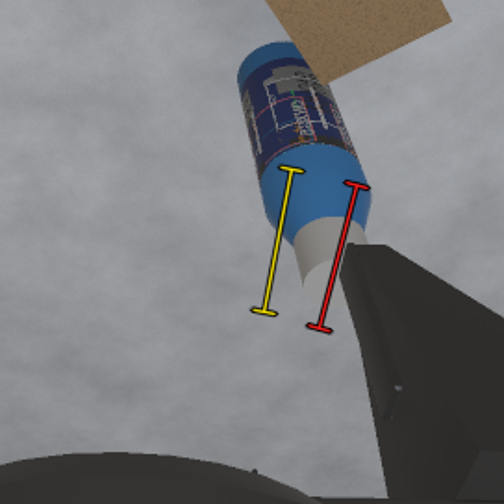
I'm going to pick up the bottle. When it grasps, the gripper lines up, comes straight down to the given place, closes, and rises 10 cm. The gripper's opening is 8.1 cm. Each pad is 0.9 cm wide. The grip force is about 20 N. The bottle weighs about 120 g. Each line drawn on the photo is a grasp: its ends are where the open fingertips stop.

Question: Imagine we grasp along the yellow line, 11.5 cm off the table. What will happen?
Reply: It slips out as the fingers close.
